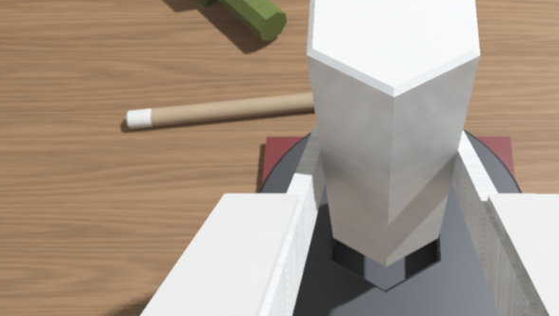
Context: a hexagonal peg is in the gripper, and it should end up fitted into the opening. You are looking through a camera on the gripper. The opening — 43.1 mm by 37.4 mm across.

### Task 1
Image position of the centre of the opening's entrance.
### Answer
[384, 230]
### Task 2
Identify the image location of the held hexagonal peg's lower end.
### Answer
[385, 211]
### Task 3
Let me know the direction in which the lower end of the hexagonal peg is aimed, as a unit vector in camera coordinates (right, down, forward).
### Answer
[-0.01, 0.50, 0.87]
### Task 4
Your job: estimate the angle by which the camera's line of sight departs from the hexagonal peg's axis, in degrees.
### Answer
23
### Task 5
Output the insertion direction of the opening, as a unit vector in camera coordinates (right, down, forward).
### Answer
[-0.01, 0.50, 0.87]
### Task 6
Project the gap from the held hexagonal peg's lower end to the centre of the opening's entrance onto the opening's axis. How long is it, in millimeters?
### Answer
20.4 mm
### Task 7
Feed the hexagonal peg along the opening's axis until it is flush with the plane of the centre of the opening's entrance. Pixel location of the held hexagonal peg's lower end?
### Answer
[384, 233]
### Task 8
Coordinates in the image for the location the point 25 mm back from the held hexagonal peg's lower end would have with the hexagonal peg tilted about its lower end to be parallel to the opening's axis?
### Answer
[386, 178]
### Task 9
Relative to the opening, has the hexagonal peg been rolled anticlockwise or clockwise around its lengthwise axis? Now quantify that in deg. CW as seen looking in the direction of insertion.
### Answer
0°
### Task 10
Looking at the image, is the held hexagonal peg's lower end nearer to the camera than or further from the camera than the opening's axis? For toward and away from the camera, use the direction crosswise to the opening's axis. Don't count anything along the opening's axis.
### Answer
nearer
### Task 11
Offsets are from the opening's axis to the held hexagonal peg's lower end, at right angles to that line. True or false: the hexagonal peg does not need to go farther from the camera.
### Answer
False
